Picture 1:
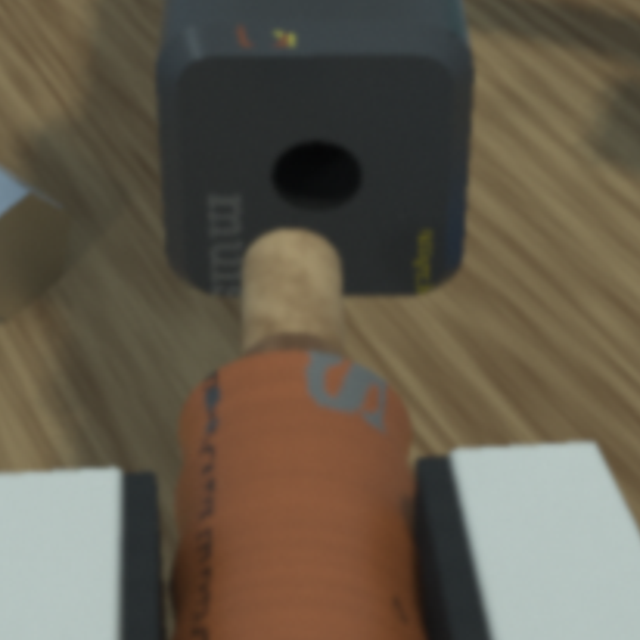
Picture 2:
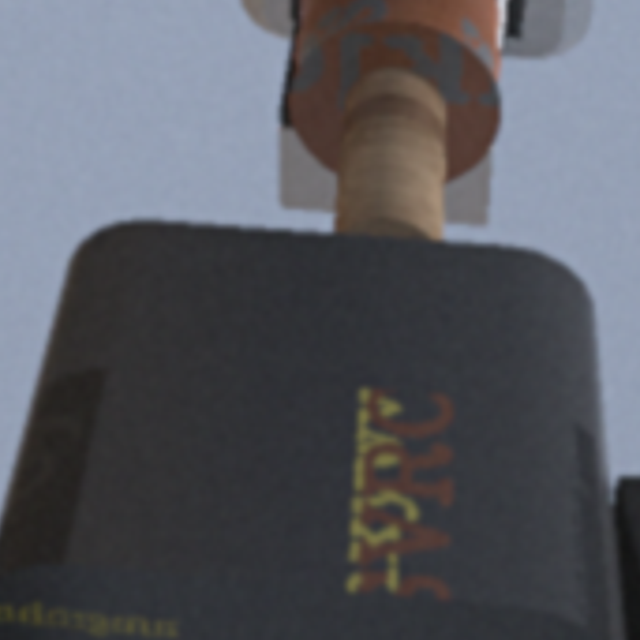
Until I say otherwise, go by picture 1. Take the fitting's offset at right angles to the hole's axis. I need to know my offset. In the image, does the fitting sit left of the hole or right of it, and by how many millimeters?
Left of it, 2 mm
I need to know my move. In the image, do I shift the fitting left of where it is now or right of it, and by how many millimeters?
Right of it, 2 mm
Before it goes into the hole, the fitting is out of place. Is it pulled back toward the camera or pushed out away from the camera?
Pulled back
